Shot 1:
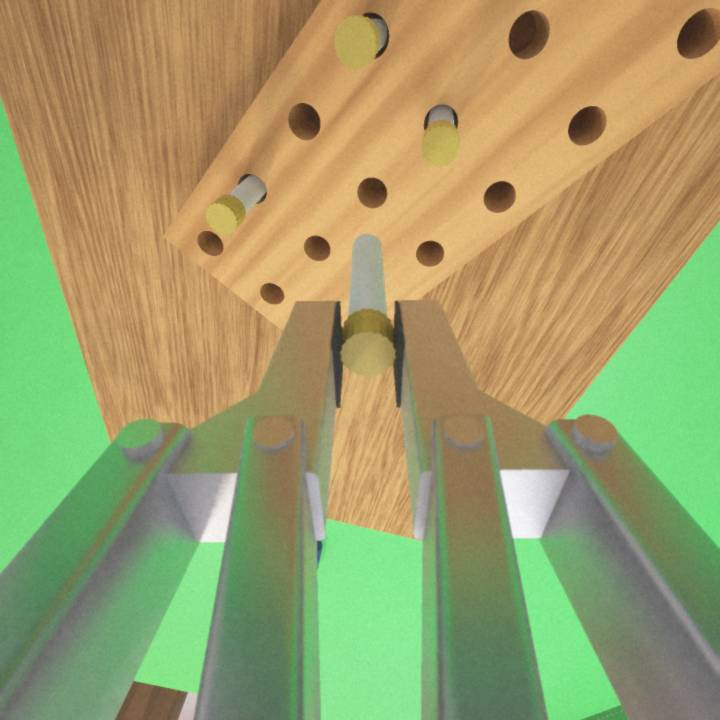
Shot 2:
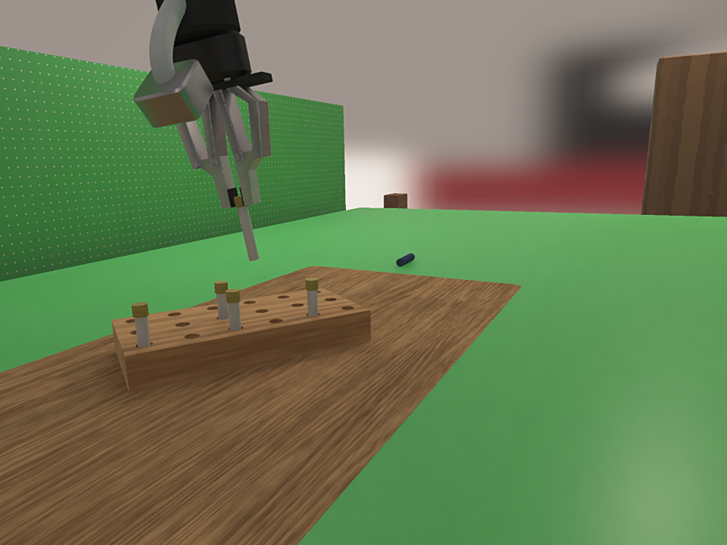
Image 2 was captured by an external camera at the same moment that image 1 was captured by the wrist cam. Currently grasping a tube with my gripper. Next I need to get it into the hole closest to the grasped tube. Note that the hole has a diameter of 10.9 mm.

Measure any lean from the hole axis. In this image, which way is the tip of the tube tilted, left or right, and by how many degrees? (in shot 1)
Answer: Left, 7 degrees

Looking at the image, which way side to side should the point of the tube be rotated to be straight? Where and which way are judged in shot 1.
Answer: Right

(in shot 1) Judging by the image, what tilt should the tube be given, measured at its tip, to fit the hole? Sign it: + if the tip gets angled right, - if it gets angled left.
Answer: 7°

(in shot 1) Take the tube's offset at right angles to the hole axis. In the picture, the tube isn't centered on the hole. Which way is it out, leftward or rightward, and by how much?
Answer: Rightward, 3.9 mm

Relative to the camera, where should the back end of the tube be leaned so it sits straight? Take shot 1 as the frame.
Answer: Away from the camera

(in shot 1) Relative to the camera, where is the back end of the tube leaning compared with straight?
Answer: Toward the camera

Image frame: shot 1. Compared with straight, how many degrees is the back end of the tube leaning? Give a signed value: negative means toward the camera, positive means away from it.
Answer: -6°
